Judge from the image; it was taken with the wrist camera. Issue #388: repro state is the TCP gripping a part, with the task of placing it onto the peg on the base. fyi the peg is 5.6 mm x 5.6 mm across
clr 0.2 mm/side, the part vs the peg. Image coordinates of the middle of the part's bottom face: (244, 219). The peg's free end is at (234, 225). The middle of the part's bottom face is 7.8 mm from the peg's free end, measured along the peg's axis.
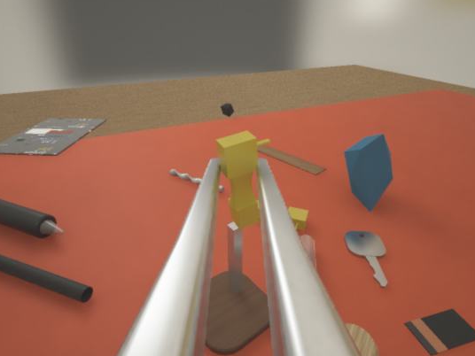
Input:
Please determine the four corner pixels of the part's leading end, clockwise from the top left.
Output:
(230, 217), (249, 209), (259, 222), (239, 230)

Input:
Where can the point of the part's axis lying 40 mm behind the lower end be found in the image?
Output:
(236, 146)

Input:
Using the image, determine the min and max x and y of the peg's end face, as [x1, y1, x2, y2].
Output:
[227, 220, 242, 230]

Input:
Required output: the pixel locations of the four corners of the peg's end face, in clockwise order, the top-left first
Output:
(227, 224), (235, 220), (242, 226), (233, 230)

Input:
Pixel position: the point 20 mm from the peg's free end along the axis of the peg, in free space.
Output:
(234, 192)

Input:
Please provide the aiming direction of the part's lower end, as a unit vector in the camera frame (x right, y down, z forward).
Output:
[0.09, 0.85, 0.52]

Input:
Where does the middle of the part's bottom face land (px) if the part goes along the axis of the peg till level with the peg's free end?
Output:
(244, 232)

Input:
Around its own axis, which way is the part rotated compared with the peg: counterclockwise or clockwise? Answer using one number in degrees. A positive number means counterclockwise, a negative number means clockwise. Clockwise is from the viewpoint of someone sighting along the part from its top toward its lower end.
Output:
-12

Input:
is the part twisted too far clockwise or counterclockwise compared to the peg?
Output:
clockwise

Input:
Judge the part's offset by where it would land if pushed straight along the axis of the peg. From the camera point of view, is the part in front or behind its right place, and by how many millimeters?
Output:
In front, 5.4 mm

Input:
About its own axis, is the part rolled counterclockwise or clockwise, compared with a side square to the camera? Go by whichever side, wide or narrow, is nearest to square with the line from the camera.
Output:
counterclockwise

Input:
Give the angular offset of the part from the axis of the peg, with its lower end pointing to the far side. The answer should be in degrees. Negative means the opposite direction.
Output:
5

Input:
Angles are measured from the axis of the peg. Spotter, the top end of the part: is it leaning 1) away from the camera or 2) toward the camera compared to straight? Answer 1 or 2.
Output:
2

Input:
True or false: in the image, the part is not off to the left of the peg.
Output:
True

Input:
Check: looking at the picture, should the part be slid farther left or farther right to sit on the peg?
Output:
Farther left

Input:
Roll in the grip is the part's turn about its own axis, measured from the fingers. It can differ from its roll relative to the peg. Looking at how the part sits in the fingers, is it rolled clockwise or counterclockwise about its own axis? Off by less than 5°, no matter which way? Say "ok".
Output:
counterclockwise

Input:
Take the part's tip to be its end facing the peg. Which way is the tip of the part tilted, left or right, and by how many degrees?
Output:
Right, 5 degrees

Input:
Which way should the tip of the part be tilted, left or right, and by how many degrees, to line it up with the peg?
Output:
Left, 5 degrees
